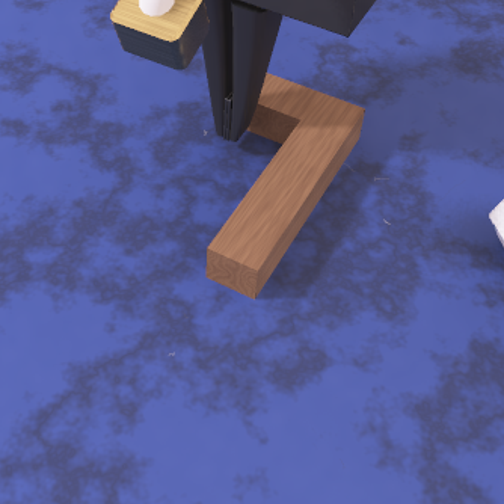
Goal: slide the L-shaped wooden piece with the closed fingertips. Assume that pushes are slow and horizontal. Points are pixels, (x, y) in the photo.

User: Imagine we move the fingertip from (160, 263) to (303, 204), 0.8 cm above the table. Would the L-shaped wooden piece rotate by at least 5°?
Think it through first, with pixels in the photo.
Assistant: In the photo, it goes mostly right.
The center of mass is at (285, 165). Projected to the push's height, it's at (284, 170).
The push's line passes below the center of mass.
Pushing right, below the center of mass, turns it counterclockwise.
Answer: Yes.
